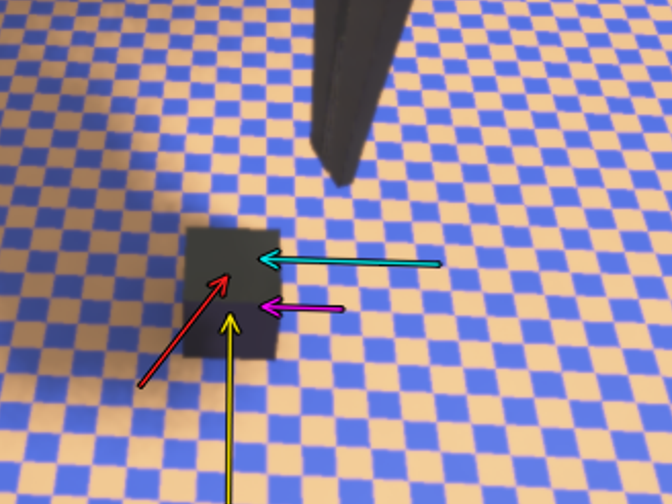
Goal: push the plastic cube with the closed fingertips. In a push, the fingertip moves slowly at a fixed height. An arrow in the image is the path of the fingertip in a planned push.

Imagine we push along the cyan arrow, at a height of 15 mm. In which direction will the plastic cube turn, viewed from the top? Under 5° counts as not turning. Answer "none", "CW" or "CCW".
CCW
